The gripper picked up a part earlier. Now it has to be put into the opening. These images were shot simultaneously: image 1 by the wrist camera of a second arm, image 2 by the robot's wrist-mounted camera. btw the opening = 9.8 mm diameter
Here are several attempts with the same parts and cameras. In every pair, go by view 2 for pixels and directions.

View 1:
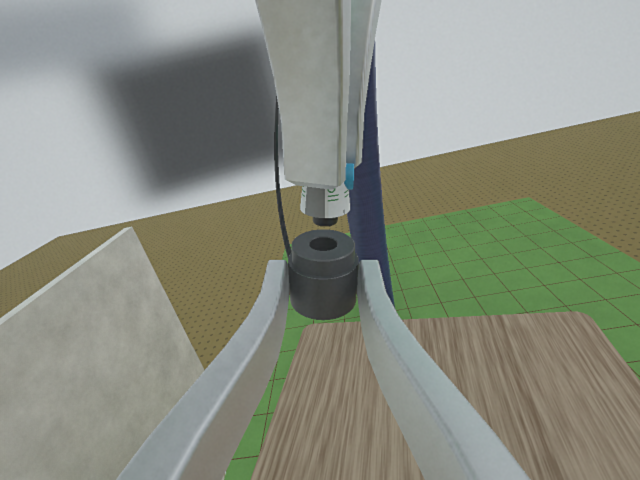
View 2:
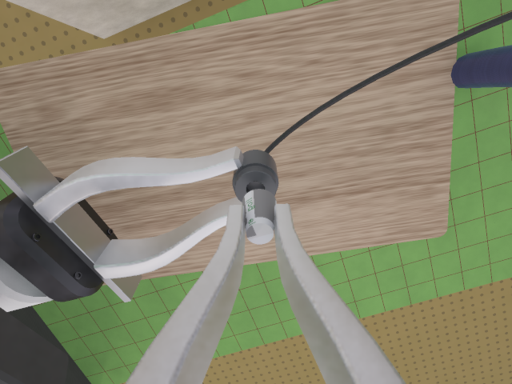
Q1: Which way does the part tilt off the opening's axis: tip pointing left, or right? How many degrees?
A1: 0.0°
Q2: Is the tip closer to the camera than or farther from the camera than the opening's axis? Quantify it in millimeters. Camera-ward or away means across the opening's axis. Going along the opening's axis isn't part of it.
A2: 0.0 mm
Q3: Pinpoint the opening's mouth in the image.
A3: [255, 189]
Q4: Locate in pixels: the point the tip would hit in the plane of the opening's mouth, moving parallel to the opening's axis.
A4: [258, 189]

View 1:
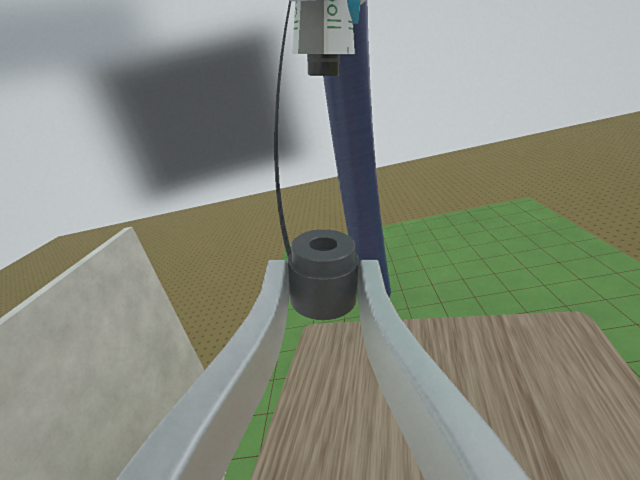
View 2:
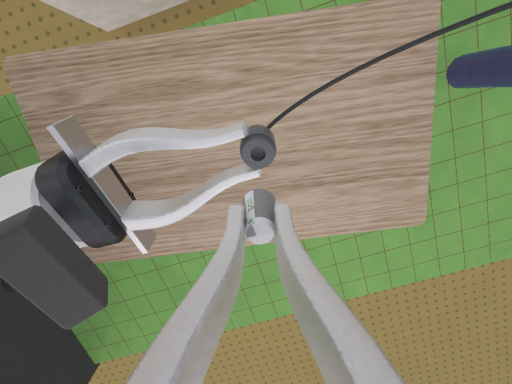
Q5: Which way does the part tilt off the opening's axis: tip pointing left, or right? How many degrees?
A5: 0.0°
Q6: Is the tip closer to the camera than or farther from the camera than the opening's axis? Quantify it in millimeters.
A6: 0.0 mm
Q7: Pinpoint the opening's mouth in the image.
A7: [258, 154]
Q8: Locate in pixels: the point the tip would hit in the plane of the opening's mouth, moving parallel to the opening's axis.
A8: [258, 154]
